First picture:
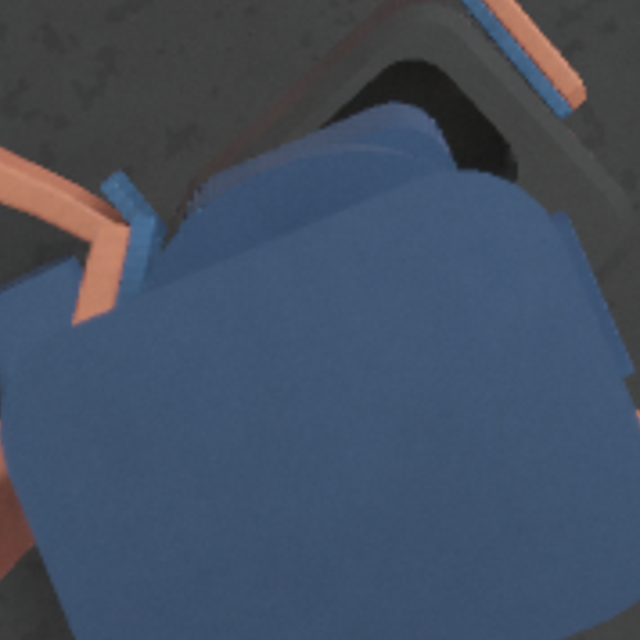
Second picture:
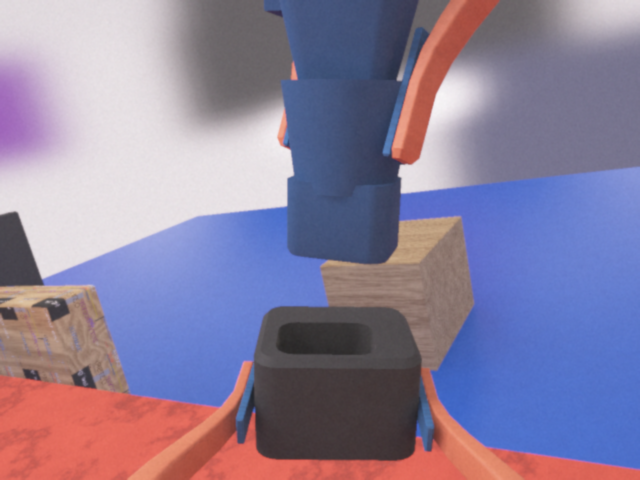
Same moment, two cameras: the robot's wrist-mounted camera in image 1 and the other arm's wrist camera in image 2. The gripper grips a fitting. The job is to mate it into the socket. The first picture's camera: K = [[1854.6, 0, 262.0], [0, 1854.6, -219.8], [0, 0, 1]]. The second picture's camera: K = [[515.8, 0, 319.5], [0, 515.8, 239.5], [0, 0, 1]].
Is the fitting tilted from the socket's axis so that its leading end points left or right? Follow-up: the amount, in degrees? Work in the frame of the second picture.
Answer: 0°
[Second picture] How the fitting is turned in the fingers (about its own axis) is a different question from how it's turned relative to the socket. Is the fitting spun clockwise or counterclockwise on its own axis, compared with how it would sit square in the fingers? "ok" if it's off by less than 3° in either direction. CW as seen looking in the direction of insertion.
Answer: Counterclockwise
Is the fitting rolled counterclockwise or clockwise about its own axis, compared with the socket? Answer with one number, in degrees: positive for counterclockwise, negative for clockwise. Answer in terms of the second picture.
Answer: -19
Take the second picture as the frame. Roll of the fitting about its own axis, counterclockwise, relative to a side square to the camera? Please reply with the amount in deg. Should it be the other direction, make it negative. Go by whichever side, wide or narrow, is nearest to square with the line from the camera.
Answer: -16
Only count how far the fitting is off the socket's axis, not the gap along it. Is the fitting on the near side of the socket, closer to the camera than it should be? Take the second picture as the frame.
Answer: Yes
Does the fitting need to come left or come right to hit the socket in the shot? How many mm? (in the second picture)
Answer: Left, 4.5 mm
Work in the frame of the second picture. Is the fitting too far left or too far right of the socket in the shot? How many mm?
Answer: Right, 4.5 mm
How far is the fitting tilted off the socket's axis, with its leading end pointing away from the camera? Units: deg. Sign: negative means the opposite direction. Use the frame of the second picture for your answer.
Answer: 0
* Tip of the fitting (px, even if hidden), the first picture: [335, 230]
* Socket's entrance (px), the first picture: [387, 187]
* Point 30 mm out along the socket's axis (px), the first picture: [394, 235]
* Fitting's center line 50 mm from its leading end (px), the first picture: [334, 351]
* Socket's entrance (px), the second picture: [325, 337]
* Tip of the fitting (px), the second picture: [343, 250]
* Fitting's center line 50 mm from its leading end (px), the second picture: [348, 62]
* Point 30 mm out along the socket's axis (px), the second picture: [327, 242]
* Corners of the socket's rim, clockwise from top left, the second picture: [279, 322], [370, 323], [378, 355], [274, 354]
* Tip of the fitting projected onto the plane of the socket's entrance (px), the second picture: [340, 344]
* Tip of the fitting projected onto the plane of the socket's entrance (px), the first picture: [336, 184]
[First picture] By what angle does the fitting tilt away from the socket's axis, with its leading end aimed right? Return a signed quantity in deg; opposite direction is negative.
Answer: 0
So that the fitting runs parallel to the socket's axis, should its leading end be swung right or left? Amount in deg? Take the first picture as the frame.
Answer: 0°
